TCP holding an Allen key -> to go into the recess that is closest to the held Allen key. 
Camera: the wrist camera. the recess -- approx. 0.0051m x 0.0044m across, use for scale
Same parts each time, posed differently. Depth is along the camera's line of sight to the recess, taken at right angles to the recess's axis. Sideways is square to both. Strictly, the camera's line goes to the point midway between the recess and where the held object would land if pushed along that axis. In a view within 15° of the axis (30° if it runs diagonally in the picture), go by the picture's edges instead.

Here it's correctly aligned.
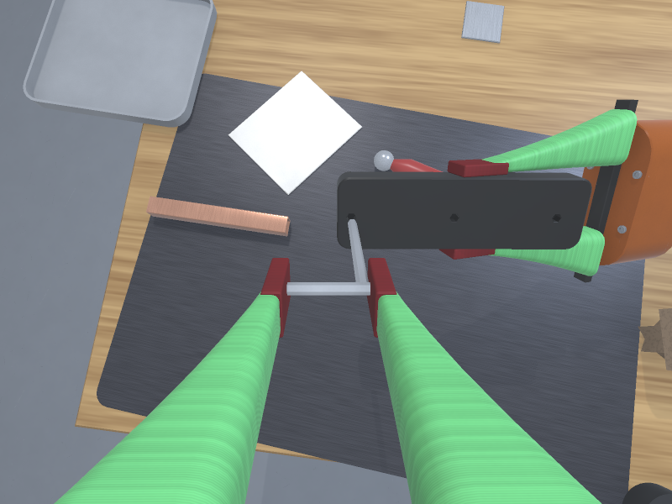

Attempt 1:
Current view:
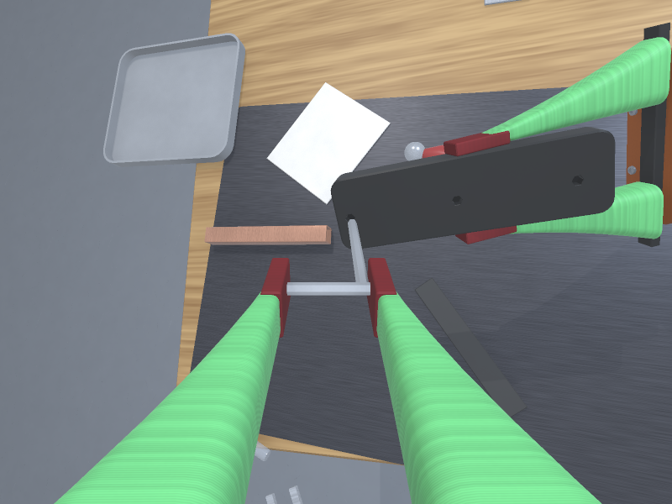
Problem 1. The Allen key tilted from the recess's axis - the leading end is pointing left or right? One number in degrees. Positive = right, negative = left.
-9.5
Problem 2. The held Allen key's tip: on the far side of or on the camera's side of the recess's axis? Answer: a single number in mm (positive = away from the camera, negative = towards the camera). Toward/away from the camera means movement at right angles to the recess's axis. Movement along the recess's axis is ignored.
-1.2
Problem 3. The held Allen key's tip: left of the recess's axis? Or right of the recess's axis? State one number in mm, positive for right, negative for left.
1.8
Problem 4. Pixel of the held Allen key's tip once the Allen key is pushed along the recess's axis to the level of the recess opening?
[354, 217]

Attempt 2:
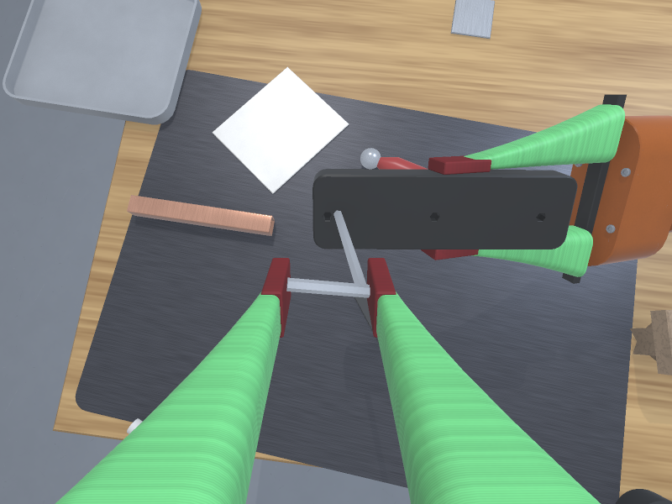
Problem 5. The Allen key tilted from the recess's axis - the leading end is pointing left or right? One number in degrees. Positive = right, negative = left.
-5.4
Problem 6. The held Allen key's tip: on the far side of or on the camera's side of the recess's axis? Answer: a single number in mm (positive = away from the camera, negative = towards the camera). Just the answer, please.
-1.8
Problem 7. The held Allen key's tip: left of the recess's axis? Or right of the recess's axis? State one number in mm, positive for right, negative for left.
5.4
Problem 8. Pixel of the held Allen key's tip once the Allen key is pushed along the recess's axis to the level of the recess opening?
[337, 213]

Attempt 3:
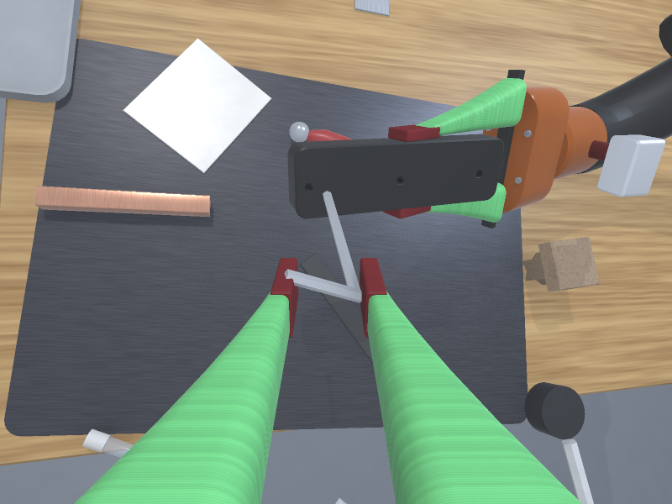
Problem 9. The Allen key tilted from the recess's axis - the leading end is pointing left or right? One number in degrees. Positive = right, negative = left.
10.4
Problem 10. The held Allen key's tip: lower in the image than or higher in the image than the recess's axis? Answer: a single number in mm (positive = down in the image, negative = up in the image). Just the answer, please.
-2.6
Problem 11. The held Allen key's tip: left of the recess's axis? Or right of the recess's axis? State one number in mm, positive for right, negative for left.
2.6
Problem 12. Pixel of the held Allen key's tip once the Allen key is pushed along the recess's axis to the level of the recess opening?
[313, 182]

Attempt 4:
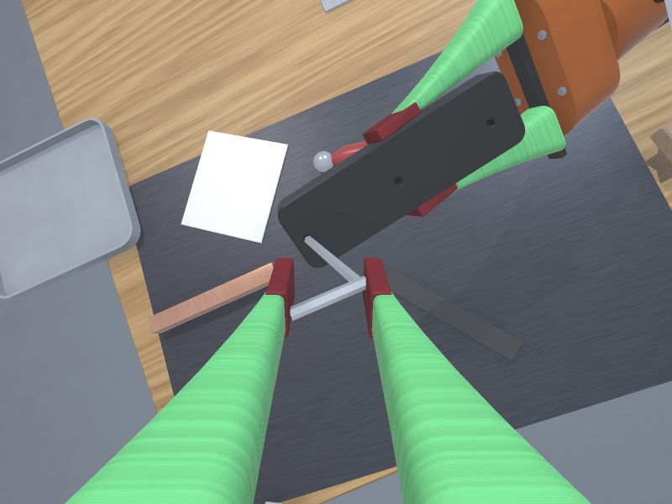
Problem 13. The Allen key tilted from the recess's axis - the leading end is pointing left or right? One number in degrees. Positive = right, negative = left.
-9.3
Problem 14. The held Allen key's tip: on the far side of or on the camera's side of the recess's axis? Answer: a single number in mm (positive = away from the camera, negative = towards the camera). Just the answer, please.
-0.1
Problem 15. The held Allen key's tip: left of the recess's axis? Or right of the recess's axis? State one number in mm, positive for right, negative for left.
0.0
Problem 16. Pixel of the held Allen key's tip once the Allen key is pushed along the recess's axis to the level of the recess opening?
[307, 238]

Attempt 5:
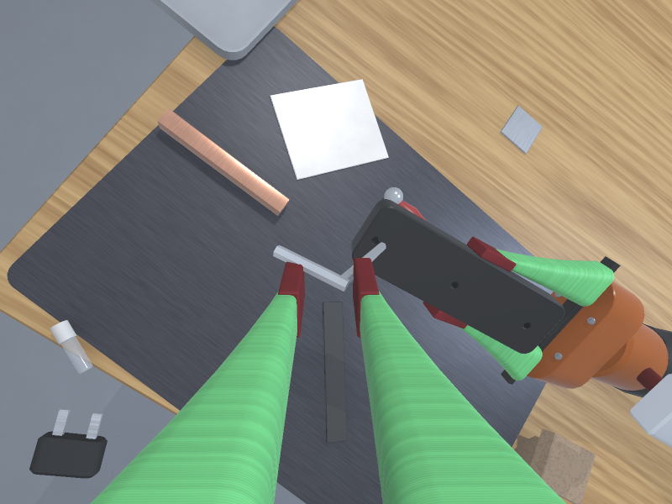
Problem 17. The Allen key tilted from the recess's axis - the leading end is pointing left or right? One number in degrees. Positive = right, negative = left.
13.6
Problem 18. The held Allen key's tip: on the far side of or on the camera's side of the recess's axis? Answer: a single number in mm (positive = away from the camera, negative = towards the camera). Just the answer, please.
-3.4
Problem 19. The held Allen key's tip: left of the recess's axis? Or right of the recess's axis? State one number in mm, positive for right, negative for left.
2.4
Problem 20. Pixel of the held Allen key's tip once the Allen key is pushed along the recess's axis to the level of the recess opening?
[378, 234]

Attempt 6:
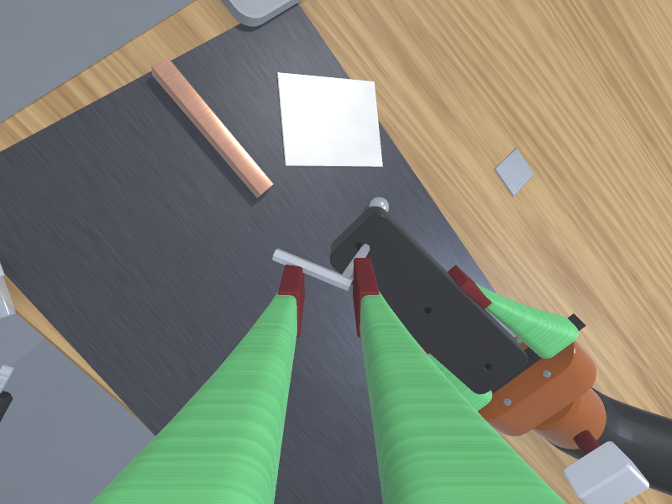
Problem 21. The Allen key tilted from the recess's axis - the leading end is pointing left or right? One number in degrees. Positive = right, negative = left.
7.9
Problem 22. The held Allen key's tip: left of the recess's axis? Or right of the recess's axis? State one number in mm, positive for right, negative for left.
3.6
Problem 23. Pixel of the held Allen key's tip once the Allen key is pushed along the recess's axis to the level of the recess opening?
[365, 245]
